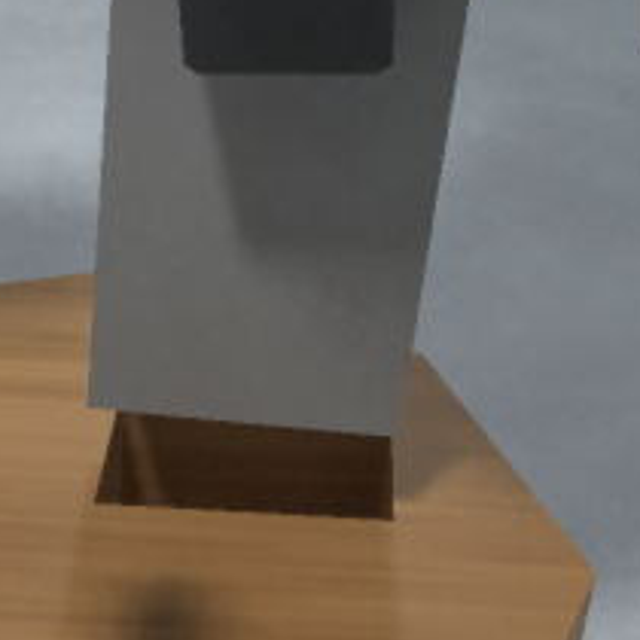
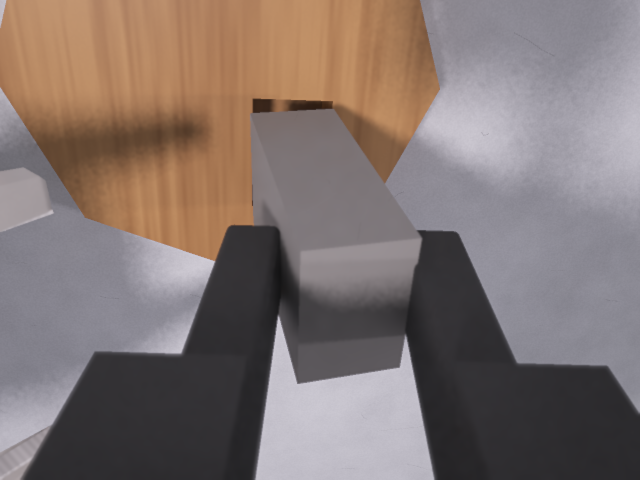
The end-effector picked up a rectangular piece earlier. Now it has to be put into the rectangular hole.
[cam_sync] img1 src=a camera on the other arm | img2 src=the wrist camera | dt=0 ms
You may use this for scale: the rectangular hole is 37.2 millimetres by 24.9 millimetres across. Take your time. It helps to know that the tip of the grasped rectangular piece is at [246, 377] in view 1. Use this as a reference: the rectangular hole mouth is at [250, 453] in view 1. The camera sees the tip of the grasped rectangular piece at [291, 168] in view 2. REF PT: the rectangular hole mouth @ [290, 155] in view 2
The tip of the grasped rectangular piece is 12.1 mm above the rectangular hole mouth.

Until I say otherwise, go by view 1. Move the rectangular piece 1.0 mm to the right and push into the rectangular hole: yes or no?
No. Tilt the rectangular piece's rear end 4° to the left and 8° toward the viewer, pivoting on its tip. Roll it 2° clockwise, as seen from its rear end. Then make that move, and push it straight in.
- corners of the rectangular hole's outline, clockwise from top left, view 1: [120, 391], [391, 408], [394, 520], [93, 503]
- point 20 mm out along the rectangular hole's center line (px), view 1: [255, 322]
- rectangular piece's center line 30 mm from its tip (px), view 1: [271, 147]
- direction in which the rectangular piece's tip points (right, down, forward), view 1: [-0.14, 0.89, 0.44]
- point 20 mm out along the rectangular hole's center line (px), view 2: [295, 181]
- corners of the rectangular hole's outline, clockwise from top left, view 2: [252, 98], [332, 101], [324, 206], [251, 206]
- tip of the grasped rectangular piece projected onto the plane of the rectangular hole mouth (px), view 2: [289, 153]
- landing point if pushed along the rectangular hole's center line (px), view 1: [243, 455]
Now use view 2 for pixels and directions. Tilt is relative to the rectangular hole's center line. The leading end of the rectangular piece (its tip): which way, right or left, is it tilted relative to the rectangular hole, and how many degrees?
Left, 7°
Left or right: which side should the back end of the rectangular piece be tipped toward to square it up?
Left
